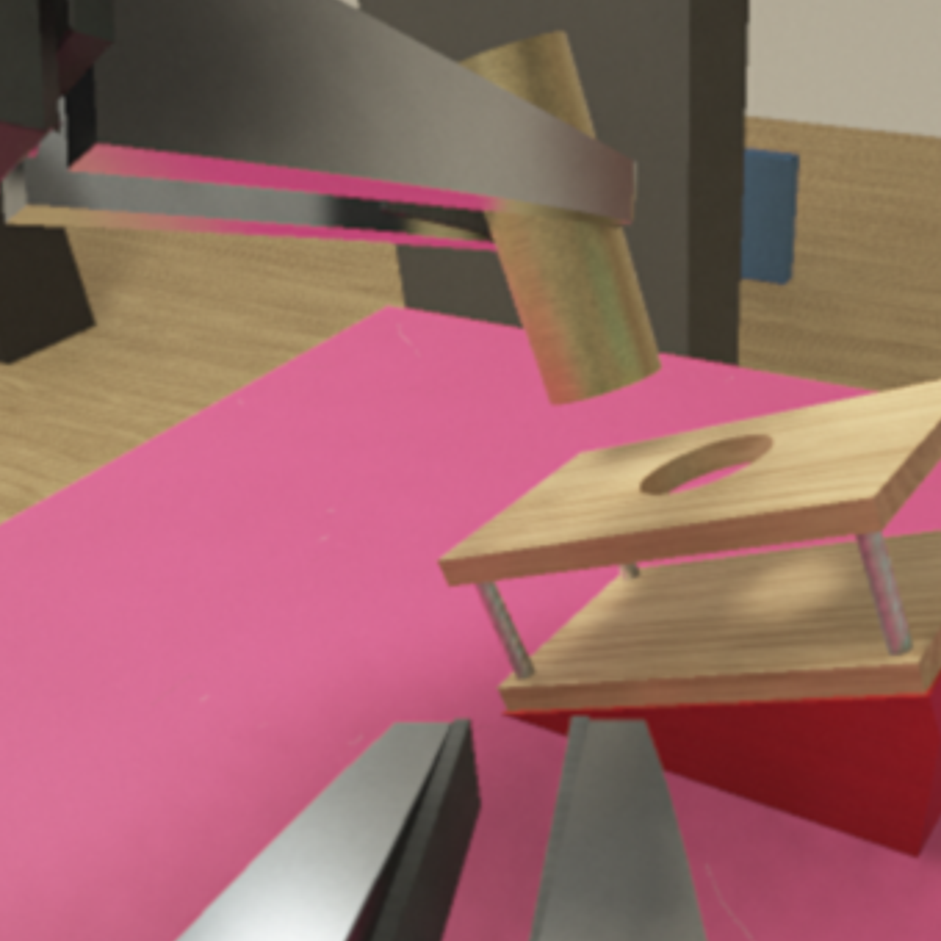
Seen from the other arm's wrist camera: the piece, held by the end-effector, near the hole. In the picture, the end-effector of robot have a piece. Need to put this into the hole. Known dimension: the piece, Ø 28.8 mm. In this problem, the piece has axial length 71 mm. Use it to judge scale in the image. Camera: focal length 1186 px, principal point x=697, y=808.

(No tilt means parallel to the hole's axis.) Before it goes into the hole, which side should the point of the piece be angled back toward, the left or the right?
It should be angled back toward the right.
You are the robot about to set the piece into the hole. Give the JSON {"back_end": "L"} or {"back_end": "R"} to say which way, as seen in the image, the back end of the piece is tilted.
{"back_end": "R"}
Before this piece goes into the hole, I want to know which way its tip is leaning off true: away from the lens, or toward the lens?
Toward the lens
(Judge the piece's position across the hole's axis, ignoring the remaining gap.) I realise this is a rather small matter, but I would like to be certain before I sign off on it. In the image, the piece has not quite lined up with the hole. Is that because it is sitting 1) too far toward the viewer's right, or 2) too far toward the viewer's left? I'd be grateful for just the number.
2
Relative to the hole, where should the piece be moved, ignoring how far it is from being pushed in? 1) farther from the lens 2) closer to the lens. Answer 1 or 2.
2
